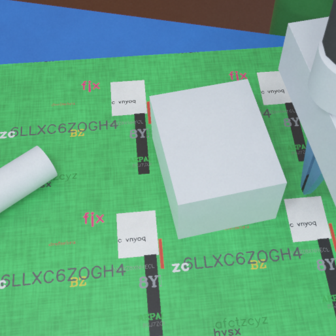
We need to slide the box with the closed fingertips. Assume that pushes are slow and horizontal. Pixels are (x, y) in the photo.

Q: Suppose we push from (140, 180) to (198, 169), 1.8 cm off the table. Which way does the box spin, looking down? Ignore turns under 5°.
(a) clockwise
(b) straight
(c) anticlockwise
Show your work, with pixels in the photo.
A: In the photo, it goes mostly right.
The center of mass is at (213, 158). Projected to the push's height, it's at (212, 166).
The push's line passes through the center of mass.
Pushing right, through the center of mass, slides it with almost no turn.
Answer: b
